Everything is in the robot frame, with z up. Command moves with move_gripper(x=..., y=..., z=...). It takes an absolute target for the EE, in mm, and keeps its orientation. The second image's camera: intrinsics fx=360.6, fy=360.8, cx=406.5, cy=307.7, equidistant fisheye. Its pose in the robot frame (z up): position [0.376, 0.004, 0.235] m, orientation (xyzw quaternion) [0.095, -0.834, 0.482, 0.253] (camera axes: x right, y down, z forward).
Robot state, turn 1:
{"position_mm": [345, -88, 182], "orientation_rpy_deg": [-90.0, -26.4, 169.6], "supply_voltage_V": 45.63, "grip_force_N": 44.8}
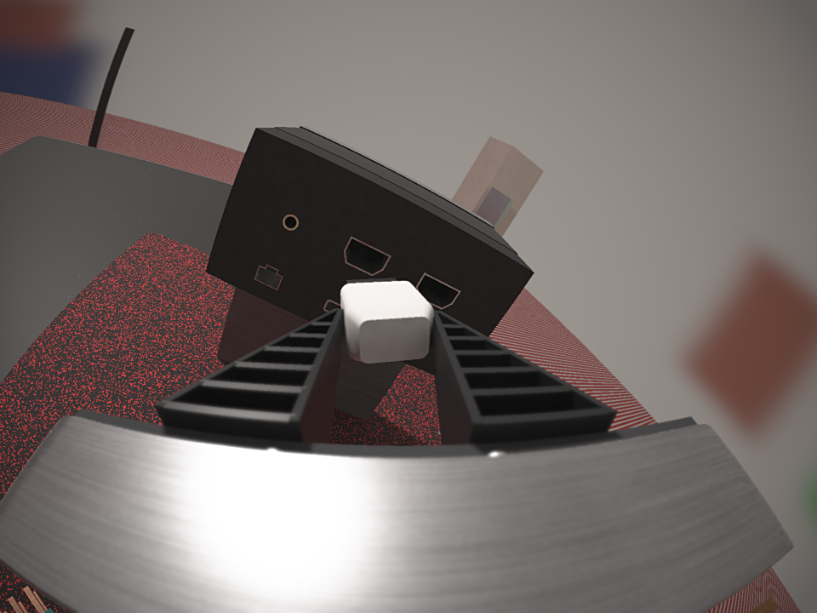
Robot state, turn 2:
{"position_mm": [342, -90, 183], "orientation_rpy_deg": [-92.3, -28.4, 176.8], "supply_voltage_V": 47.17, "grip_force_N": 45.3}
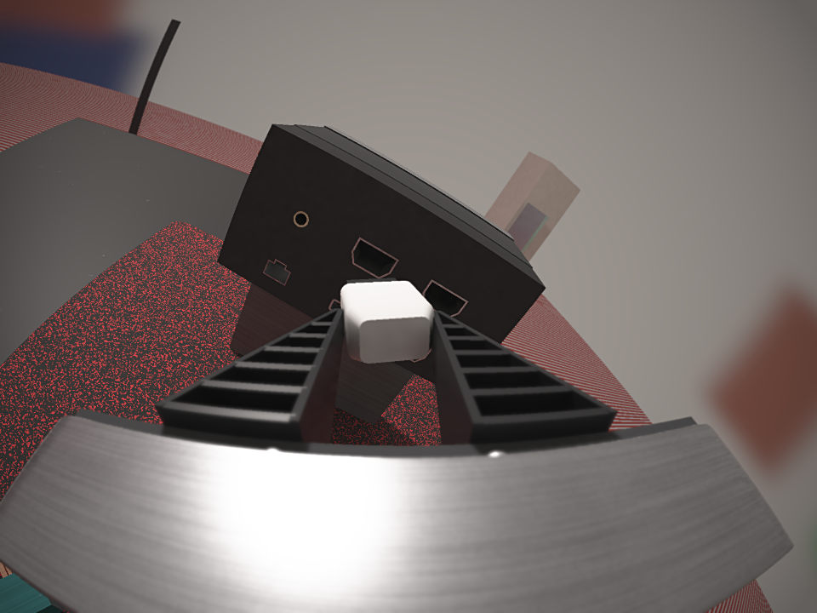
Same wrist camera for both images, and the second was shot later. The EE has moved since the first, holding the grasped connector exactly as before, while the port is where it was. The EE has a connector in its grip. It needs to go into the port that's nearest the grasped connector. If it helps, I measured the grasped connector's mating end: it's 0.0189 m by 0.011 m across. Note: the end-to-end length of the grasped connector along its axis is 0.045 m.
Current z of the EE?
183 mm
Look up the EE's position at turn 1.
[345, -88, 182]
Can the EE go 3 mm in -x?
move_gripper(x=339, y=-90, z=183)
